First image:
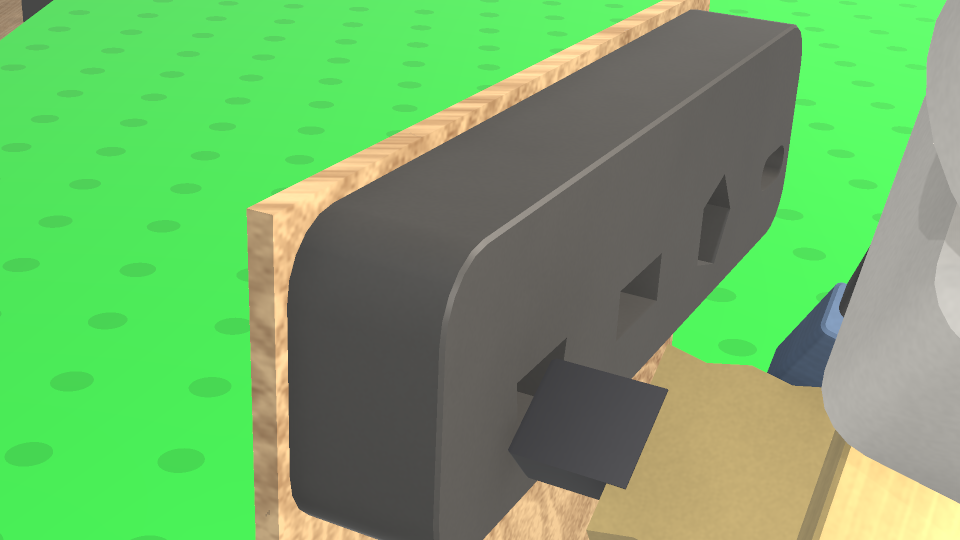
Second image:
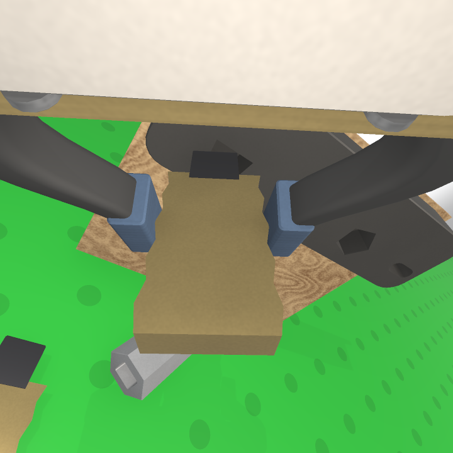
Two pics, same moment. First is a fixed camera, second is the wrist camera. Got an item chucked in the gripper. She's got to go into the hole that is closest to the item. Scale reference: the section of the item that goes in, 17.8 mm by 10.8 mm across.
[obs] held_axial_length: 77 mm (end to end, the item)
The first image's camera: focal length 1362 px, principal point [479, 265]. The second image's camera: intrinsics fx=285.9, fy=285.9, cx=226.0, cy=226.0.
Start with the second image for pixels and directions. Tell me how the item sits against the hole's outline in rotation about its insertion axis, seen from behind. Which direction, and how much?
Counterclockwise, 32.0 degrees

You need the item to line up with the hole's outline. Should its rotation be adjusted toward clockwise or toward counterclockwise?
It should be adjusted toward clockwise.

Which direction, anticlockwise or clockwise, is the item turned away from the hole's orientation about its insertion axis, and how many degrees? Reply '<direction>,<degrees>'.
anticlockwise,32.0

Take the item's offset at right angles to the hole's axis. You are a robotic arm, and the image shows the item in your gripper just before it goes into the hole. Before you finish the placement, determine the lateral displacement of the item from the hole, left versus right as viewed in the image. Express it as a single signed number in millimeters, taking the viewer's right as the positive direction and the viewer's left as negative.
-5.3 mm
